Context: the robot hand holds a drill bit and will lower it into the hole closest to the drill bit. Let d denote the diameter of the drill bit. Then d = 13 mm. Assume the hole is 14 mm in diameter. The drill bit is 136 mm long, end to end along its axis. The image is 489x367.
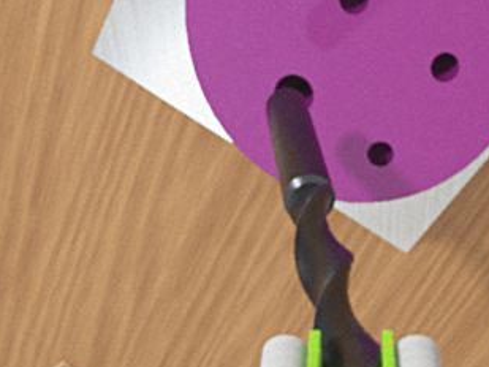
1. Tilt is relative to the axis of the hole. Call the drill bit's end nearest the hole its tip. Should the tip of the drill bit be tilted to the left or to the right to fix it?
The tip should be tilted to the right.

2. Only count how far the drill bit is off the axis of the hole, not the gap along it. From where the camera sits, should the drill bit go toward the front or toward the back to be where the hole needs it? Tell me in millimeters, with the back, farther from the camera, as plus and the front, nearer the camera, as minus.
+7 mm

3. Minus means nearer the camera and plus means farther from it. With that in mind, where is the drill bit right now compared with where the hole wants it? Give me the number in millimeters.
-7 mm

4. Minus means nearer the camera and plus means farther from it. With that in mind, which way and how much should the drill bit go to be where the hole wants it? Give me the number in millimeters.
+7 mm
